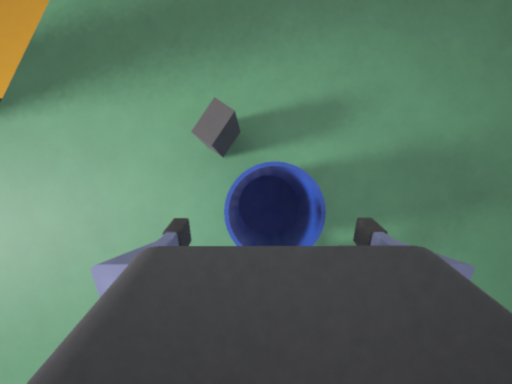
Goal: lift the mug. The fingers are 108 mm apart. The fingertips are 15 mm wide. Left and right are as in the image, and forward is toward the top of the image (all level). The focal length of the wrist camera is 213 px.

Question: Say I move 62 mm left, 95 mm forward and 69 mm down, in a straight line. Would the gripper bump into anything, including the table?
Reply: Yes.

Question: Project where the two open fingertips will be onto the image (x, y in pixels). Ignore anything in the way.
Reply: [149, 120] and [259, 120]

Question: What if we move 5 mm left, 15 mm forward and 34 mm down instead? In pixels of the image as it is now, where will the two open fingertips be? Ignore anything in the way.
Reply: [197, 204] and [329, 204]

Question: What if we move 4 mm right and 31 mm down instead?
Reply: [207, 222] and [341, 222]

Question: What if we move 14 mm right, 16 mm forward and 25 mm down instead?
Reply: [218, 204] and [357, 203]

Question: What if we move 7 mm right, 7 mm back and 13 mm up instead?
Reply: [194, 245] and [375, 245]
